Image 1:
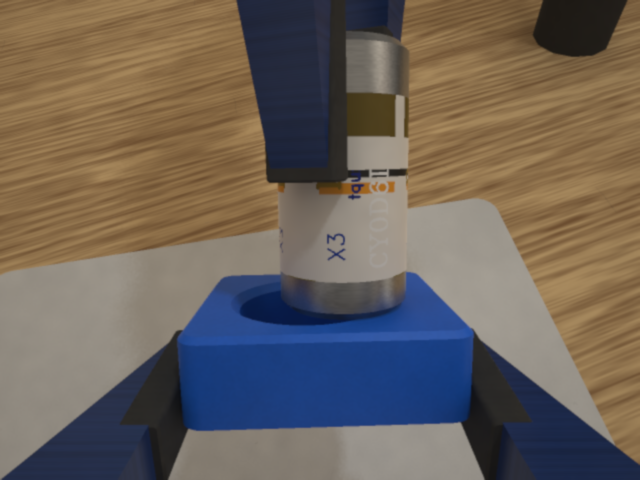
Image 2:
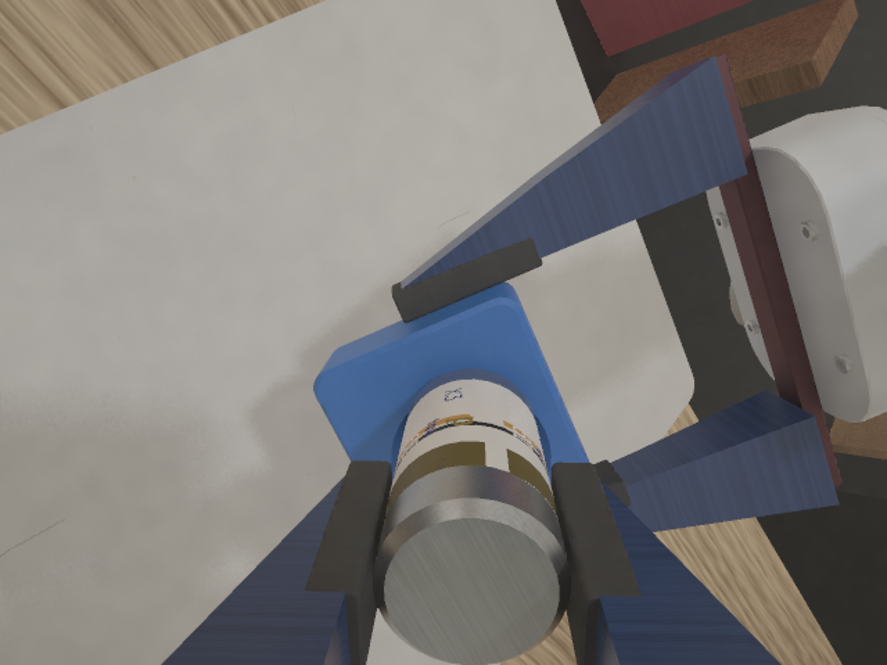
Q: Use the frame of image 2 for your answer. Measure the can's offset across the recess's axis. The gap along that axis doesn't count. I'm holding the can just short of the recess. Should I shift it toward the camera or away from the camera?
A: I should shift it away from the camera.
